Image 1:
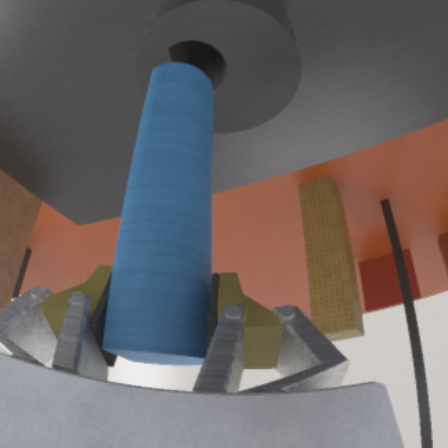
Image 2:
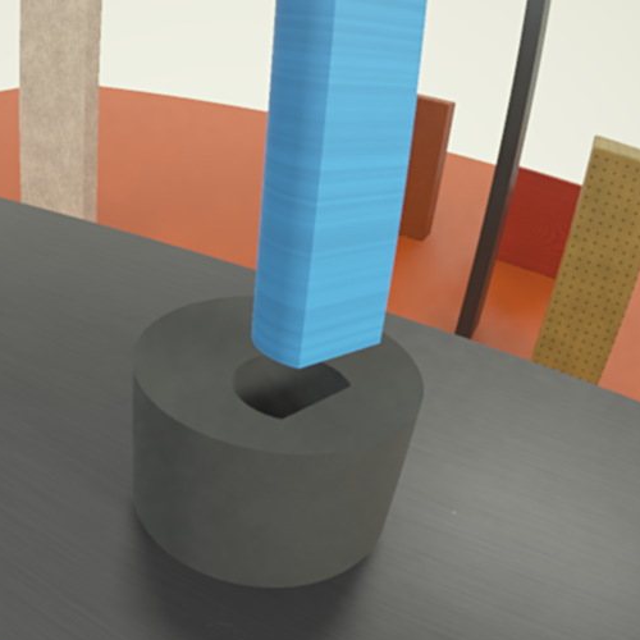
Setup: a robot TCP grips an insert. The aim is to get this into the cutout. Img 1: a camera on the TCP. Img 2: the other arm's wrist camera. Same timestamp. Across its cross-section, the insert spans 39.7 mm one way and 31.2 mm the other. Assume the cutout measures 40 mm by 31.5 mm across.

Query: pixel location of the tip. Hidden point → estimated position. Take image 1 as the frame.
(177, 91)
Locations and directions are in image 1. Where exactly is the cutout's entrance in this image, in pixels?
(193, 68)
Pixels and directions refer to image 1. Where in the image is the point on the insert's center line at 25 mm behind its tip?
(173, 123)
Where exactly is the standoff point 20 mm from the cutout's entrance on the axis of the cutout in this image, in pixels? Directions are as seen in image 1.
(190, 90)
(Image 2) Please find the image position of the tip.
(316, 338)
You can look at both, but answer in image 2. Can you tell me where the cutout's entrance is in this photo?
(292, 385)
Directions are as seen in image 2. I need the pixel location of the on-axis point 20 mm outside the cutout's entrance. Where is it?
(301, 331)
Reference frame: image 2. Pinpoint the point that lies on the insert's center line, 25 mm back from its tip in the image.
(326, 262)
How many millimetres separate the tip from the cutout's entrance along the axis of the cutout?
21 mm
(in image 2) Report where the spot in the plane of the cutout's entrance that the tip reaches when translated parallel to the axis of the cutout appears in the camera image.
(306, 395)
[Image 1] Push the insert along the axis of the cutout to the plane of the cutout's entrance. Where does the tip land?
(182, 69)
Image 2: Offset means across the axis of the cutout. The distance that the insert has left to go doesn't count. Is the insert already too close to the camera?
Yes
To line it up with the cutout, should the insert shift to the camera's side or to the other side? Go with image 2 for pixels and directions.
the other side
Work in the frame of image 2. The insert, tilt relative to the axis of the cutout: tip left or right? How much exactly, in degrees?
2° right
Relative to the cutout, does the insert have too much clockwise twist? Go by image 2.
Yes.
